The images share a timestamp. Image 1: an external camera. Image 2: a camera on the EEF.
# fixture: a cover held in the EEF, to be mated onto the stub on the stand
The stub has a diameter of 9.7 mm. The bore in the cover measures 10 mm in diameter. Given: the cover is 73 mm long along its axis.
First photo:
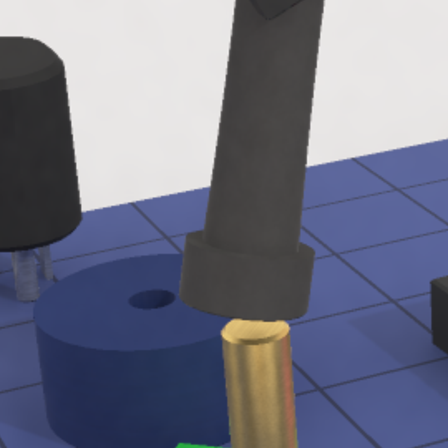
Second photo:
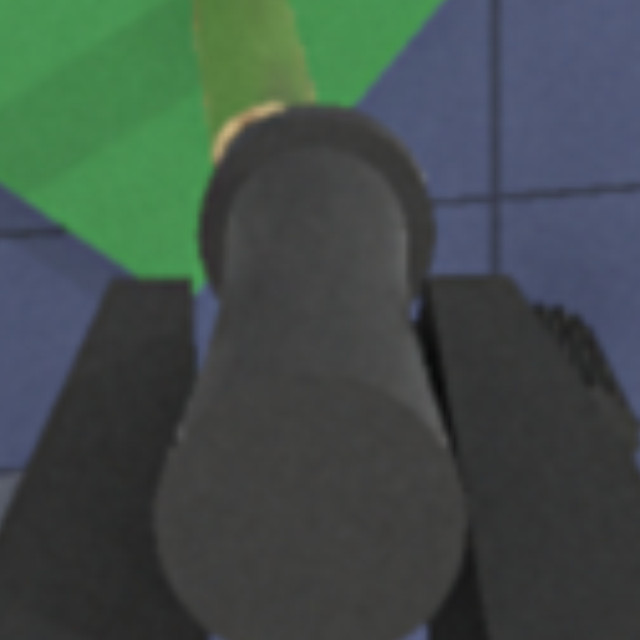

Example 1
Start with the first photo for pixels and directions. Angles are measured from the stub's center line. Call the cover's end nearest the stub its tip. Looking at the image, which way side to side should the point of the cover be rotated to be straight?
Right
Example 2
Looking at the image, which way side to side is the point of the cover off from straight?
Left
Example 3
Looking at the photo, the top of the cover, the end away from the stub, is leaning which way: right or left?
right
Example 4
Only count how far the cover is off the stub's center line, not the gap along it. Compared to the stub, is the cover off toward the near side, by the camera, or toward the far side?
Toward the near side, 3.7 mm.
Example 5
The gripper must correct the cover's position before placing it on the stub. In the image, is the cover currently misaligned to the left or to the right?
To the left
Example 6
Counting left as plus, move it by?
-1.4 mm
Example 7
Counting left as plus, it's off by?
1.4 mm
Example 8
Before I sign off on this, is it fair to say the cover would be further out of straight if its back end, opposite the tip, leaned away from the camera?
Yes
